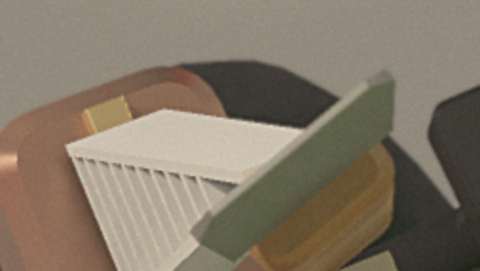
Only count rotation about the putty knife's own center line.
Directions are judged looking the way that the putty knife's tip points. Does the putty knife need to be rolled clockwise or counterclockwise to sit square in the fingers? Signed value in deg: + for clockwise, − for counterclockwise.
-16.3
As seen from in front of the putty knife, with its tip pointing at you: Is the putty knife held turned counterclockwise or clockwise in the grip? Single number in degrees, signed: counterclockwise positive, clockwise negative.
+16.3
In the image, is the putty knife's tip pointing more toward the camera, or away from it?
toward
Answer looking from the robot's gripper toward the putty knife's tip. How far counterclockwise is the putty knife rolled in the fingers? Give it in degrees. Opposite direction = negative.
-16.3
